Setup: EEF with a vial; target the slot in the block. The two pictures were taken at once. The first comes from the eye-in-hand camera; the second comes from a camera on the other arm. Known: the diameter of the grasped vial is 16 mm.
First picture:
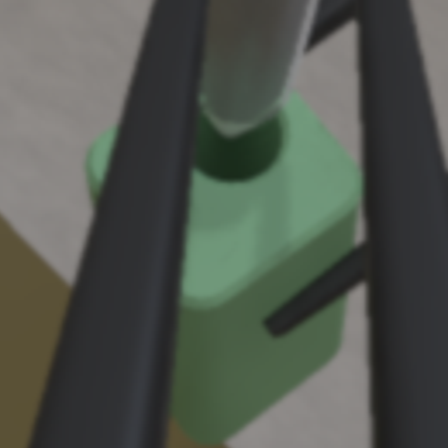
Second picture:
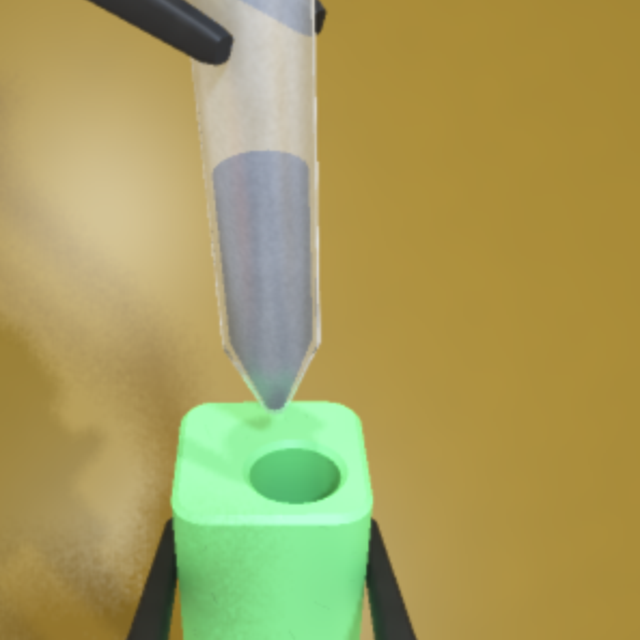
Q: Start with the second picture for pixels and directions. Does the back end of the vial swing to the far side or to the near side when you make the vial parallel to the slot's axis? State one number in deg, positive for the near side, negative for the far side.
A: -7

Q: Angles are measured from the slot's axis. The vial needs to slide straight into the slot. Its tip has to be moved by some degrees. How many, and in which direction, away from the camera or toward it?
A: 7 degrees, toward the camera.

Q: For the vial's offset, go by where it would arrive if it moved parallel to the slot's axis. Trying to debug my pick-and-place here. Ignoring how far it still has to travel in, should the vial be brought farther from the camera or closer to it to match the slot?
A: Closer

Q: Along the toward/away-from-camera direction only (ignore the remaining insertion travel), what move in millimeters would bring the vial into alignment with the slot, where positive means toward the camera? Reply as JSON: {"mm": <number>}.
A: {"mm": 2.9}
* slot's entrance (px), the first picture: (232, 133)
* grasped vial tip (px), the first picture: (229, 124)
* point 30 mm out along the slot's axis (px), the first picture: (230, 36)
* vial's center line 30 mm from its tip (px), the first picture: (253, 18)
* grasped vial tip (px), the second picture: (275, 407)
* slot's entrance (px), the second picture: (295, 470)
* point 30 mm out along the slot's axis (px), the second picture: (298, 320)
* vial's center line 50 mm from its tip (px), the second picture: (257, 123)
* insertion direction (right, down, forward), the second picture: [0.00, 0.79, 0.61]
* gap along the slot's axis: 11.6 mm
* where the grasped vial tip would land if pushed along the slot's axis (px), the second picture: (275, 460)
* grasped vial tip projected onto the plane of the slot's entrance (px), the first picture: (230, 159)
